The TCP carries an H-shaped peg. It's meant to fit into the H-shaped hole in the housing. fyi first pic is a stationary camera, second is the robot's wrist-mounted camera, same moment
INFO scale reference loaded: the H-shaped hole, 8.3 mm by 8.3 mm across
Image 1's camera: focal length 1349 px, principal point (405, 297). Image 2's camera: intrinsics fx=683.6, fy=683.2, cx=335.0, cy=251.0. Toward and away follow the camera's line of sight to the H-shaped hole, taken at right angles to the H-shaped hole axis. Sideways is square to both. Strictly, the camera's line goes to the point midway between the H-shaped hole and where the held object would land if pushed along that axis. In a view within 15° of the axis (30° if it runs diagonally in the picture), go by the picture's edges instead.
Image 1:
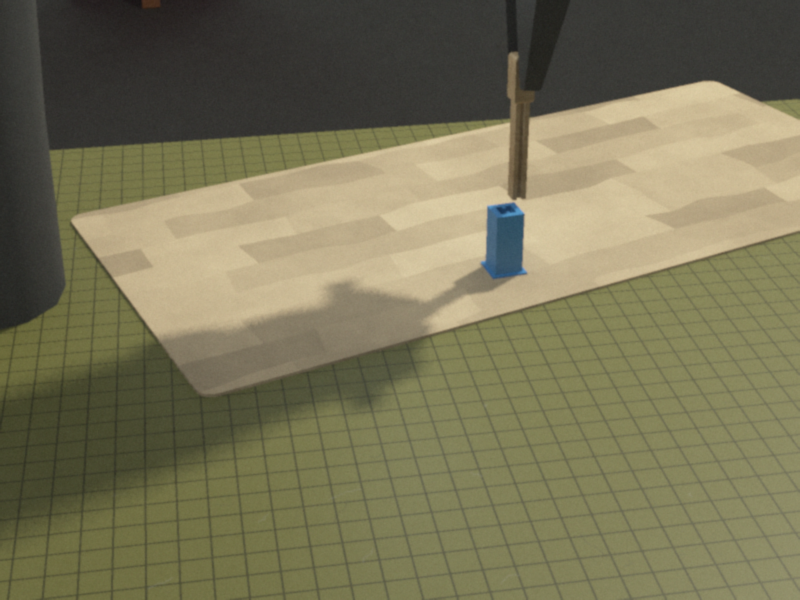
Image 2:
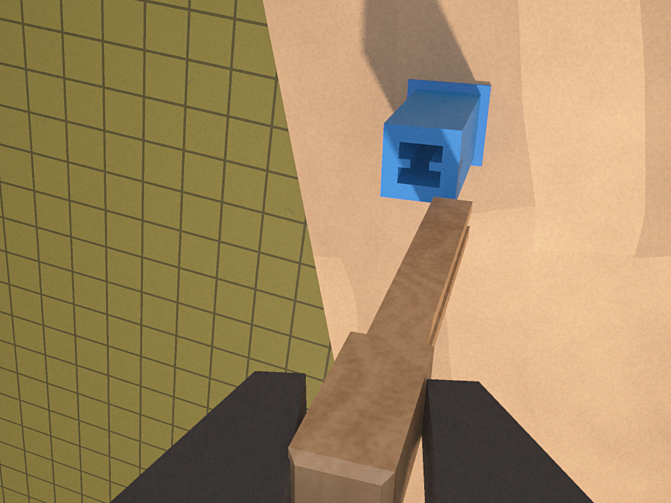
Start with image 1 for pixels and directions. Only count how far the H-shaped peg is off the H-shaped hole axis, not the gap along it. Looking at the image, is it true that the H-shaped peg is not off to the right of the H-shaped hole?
No
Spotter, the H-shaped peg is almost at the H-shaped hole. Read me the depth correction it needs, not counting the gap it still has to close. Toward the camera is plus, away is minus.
+9.9 mm
